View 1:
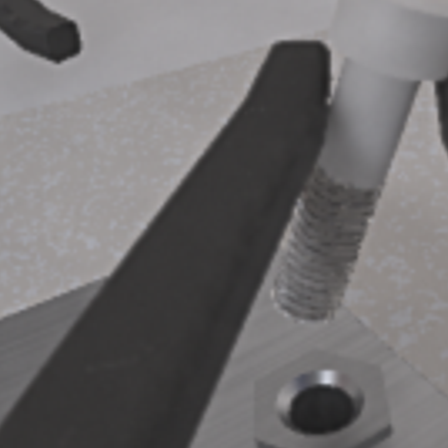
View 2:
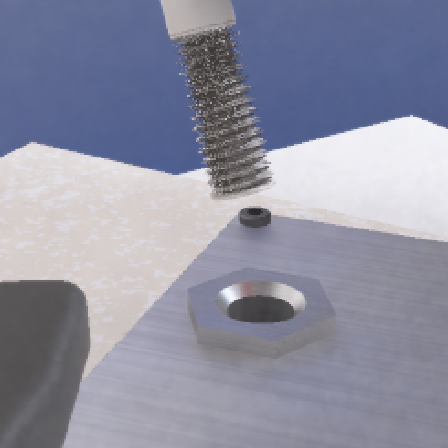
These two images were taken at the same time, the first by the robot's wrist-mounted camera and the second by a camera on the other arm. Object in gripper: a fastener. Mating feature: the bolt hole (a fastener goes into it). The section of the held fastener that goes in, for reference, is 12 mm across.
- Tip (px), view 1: [304, 303]
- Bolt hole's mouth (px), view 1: [319, 402]
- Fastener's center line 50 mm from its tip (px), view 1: [392, 42]
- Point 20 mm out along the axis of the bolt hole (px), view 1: [304, 329]
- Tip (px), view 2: [243, 192]
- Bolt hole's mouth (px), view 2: [260, 301]
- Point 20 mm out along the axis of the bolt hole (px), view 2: [263, 201]
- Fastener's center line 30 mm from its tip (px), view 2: [201, 22]
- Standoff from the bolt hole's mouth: 22.6 mm
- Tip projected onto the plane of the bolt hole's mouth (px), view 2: [242, 307]
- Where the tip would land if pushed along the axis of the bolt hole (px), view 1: [320, 386]
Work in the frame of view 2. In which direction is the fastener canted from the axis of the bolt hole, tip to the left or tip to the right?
Right
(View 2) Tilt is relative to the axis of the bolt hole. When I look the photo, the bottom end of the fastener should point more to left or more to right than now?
left
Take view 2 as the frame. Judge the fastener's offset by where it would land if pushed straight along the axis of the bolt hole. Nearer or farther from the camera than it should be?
nearer
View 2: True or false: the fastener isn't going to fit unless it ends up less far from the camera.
False
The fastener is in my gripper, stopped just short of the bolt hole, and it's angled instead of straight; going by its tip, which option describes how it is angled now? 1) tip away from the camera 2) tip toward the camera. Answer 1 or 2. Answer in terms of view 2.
2
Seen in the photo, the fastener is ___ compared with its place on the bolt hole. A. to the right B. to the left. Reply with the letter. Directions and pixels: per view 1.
A
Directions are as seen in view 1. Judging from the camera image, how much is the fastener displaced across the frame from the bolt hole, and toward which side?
0.8 mm toward the right
